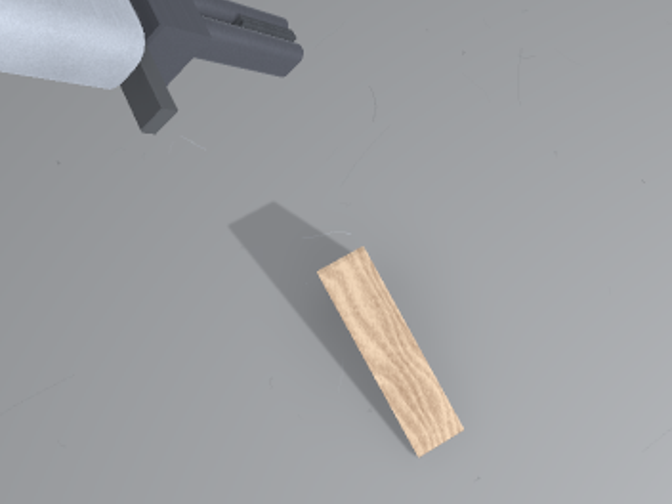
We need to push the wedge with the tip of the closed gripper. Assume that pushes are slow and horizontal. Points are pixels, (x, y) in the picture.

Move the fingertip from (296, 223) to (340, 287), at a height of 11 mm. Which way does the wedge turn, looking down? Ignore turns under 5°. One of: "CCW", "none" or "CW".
none
